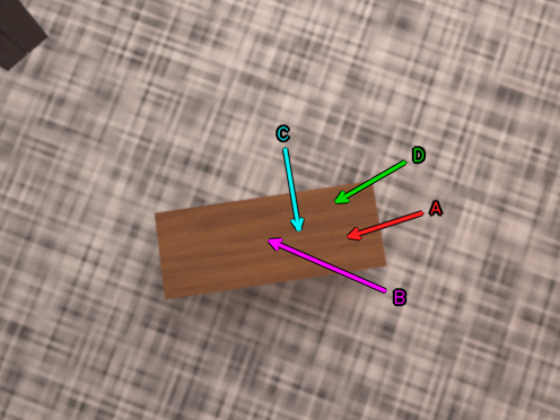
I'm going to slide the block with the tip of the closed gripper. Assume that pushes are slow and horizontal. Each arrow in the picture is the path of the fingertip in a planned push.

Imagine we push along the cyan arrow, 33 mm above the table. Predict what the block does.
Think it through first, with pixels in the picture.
The push goes from (285, 149) to (298, 229).
In the picture, it goes mostly down.
The center of mass is at (270, 240).
The push's line passes right of the center of mass.
Pushing down, right of the center of mass, turns it clockwise.
Answer: It slides, and turns clockwise by about 25° (seen from above).
